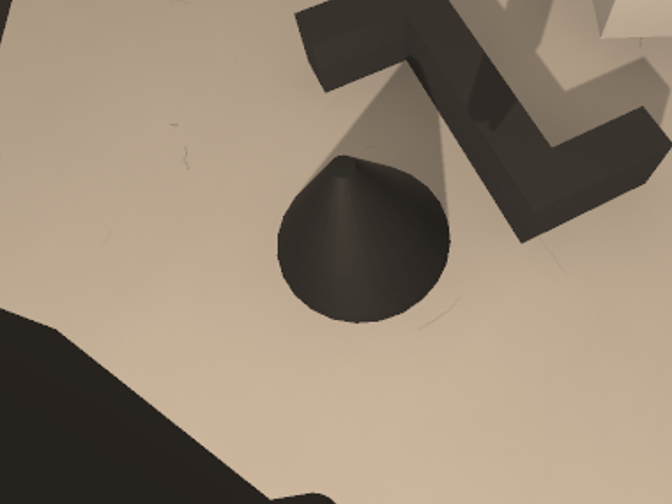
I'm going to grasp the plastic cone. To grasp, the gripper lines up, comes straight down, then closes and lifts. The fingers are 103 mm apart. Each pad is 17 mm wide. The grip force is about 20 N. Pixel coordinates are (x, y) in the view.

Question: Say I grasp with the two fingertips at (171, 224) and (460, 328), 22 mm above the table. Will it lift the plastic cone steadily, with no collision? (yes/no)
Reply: no
